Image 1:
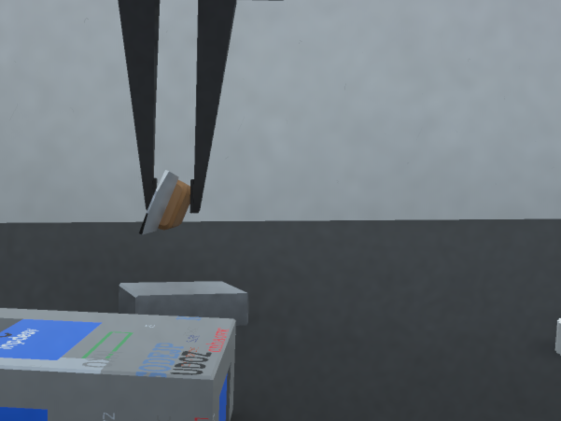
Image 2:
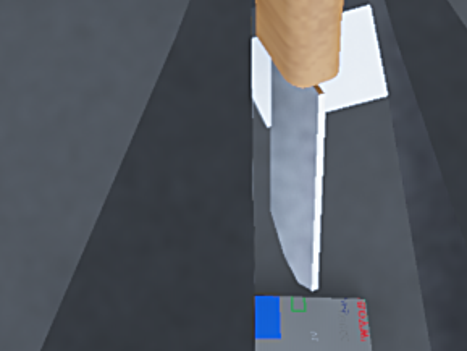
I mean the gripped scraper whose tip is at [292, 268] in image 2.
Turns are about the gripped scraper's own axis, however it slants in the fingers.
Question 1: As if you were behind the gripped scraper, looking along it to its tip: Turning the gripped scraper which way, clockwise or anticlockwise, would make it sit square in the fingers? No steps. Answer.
clockwise
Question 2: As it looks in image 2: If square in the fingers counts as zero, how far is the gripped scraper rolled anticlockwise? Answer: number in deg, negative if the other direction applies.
21
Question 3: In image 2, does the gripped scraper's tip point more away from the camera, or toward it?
away
